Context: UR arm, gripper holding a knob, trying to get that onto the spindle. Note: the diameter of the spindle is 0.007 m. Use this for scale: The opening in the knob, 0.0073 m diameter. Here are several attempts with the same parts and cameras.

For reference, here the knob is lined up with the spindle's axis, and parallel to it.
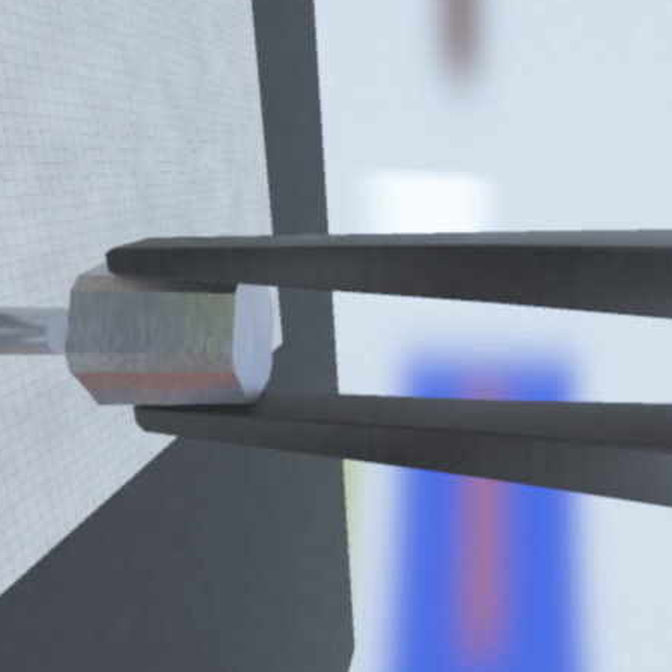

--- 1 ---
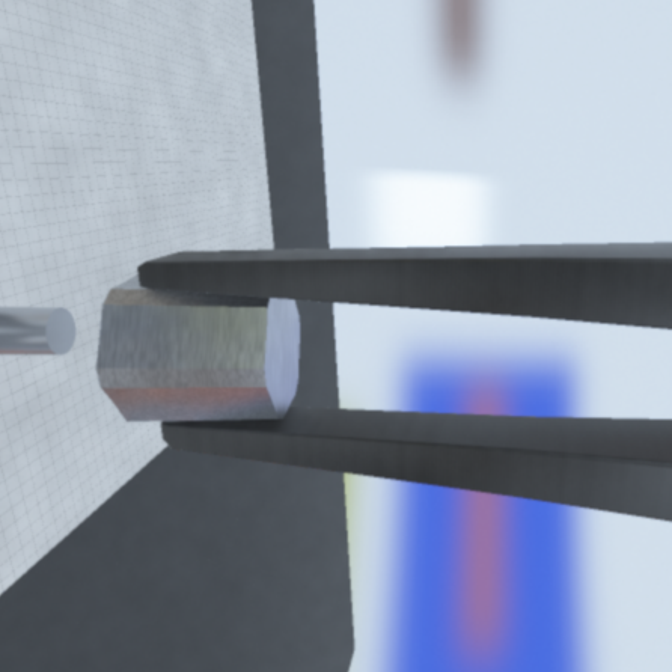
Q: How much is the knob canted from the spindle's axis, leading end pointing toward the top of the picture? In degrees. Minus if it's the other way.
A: 0

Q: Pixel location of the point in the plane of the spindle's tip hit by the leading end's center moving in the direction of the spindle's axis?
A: (51, 346)

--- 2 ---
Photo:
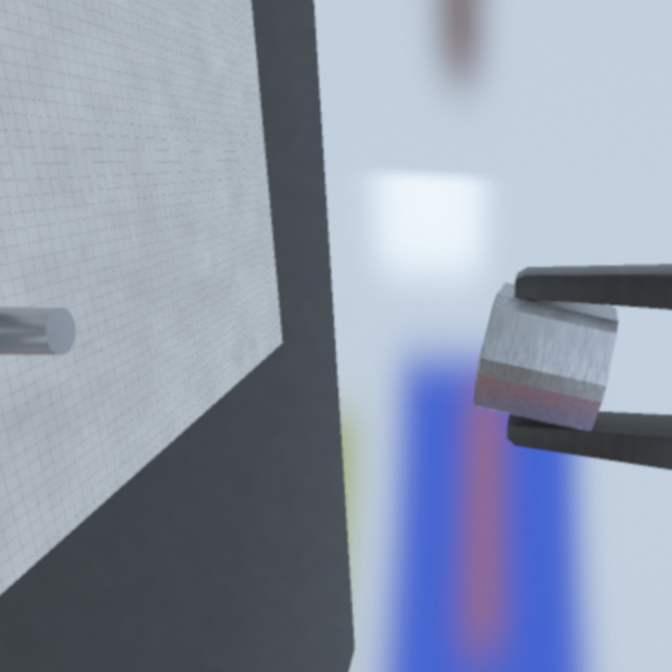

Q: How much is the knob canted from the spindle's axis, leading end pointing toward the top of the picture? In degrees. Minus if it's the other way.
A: +12

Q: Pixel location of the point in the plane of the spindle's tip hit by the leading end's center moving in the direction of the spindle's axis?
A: (62, 340)

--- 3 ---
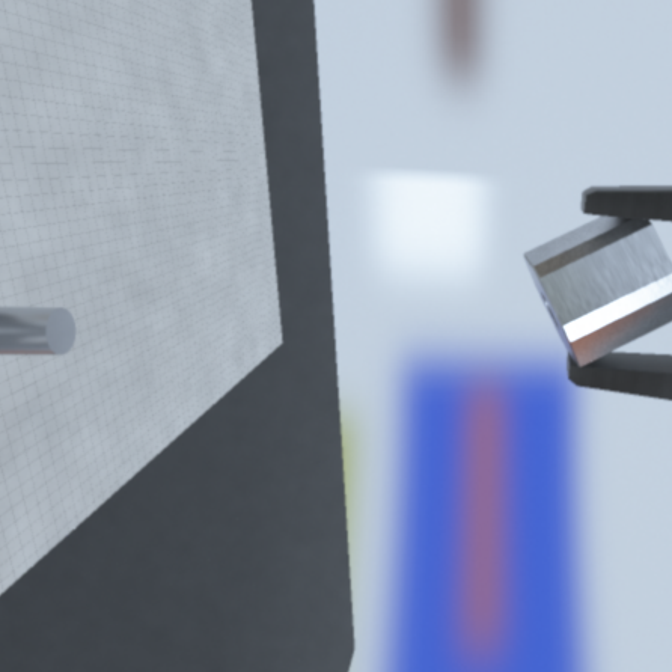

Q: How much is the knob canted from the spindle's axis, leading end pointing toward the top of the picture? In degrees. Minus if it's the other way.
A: -27

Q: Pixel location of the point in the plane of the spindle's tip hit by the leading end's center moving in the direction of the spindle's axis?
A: (55, 301)

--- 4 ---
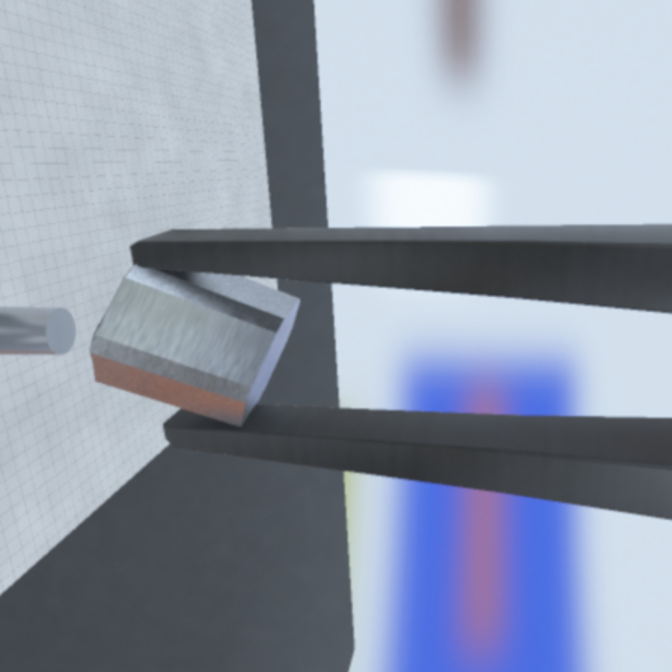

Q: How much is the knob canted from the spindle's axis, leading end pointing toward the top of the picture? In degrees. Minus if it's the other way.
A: +22

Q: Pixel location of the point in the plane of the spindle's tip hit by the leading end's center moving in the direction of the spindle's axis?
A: (59, 311)

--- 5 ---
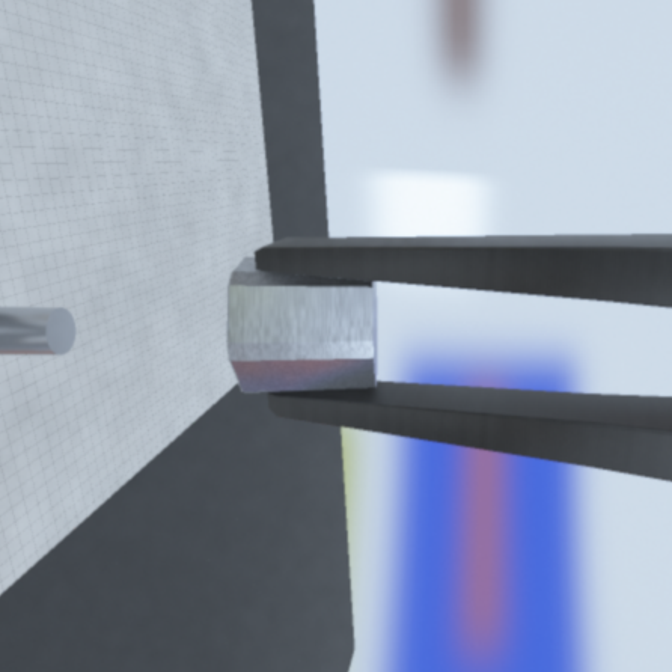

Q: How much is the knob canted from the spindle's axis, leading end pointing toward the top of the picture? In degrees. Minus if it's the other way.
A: -1

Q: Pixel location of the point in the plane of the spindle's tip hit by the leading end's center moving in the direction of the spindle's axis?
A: (74, 322)

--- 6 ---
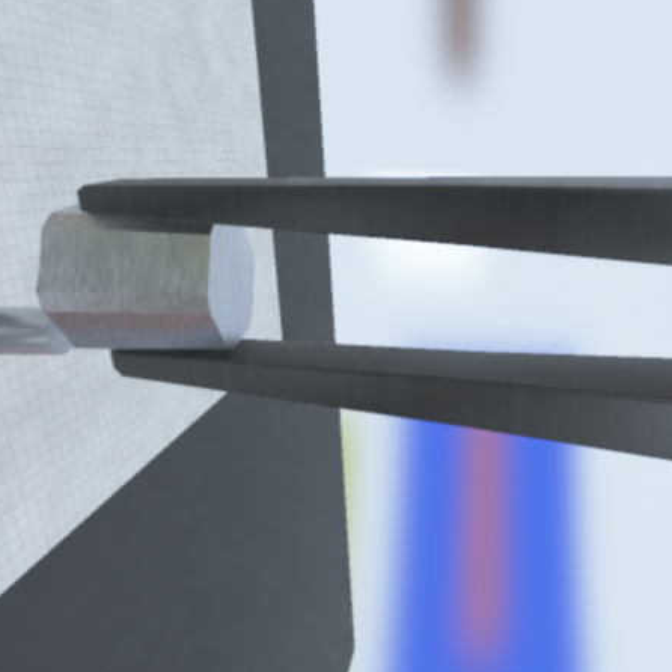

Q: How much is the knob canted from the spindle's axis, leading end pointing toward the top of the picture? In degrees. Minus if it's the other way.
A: 0

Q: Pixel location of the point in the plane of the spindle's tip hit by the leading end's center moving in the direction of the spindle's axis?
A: (60, 274)

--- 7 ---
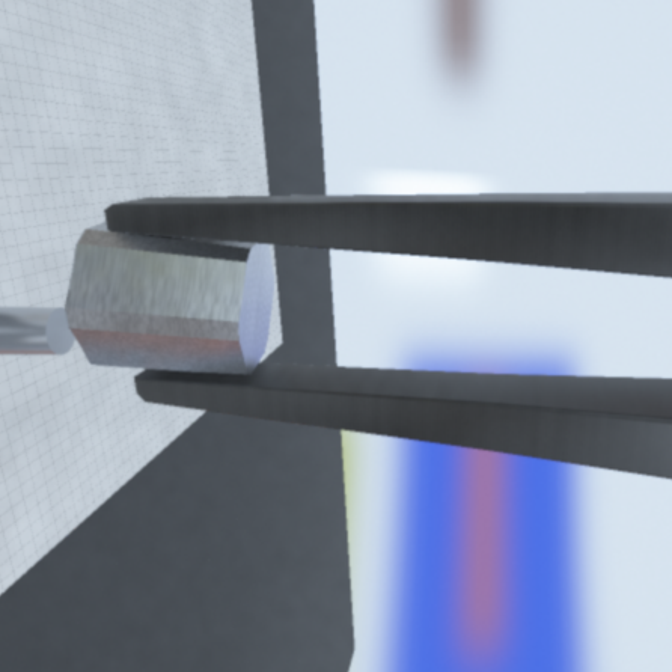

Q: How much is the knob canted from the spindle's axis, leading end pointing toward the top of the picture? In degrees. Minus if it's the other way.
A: +5

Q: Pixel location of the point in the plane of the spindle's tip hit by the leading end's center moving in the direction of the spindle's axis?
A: (51, 289)
